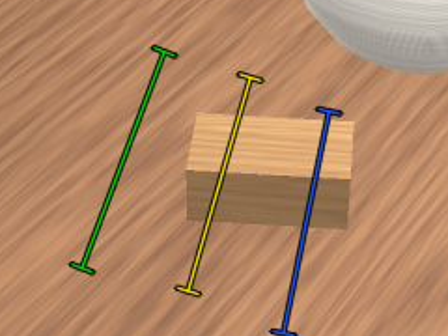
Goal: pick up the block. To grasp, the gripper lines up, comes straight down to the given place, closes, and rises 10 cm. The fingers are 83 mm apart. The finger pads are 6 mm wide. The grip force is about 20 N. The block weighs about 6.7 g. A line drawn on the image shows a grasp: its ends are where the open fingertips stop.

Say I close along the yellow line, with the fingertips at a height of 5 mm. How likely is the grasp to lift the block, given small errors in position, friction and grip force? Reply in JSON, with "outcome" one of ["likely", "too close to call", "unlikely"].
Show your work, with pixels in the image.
Open fingertips: (188, 291) and (250, 77)
Way in: clear.
The fingers overlap it by 9 mm from their tips.
Width at the pads: 22 mm
Once gripped, the pads press on it head-on.
Weight: about 6.7 g
Center of mass: (271, 170), 11 mm horizontally from the middle of where it's gripped
The pads can hold that.
Answer: {"outcome": "likely"}
